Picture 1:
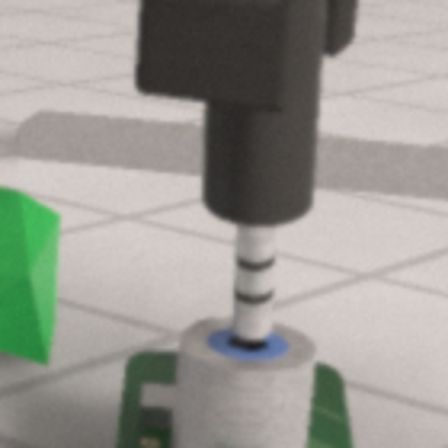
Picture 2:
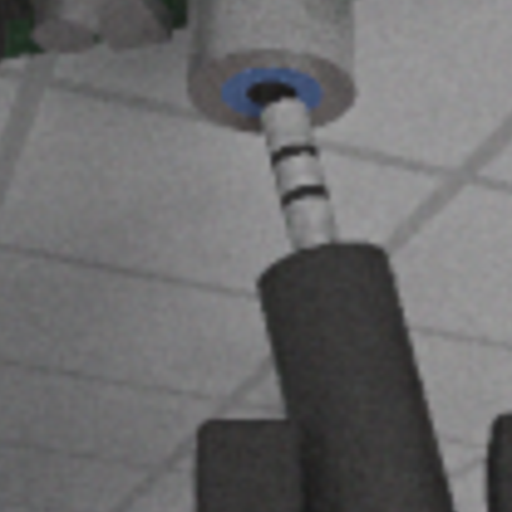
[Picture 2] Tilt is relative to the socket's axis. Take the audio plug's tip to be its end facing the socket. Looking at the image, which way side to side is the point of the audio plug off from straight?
Left
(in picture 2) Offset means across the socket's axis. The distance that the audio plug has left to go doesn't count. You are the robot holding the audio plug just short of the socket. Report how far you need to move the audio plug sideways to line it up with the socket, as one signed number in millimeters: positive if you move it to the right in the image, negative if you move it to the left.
-1 mm
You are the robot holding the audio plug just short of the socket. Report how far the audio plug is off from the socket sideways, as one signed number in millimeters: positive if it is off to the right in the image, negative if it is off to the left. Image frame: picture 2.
+1 mm
